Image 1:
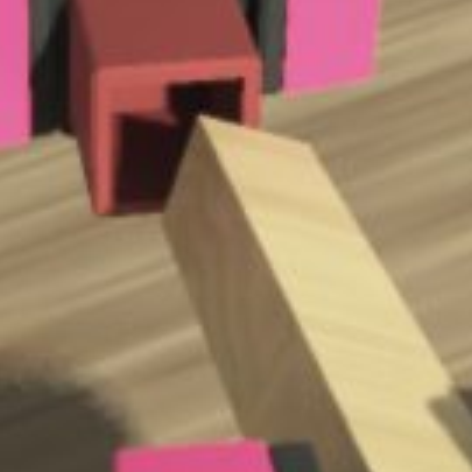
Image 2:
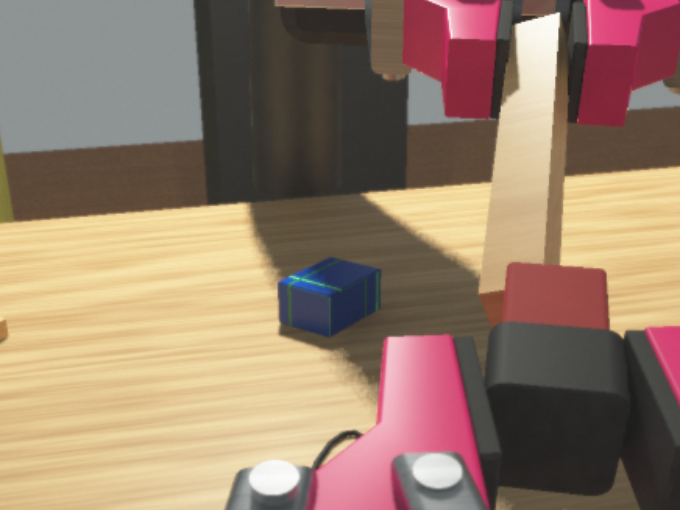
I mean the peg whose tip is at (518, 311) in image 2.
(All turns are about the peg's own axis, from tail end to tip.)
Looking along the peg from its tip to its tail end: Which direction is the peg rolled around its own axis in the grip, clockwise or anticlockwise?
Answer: Anticlockwise
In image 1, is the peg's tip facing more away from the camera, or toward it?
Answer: Away
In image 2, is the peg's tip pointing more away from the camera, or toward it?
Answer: Toward
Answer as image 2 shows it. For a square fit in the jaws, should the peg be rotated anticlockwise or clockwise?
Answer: Clockwise
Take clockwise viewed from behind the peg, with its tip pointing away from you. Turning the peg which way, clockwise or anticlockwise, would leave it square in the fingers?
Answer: Anticlockwise
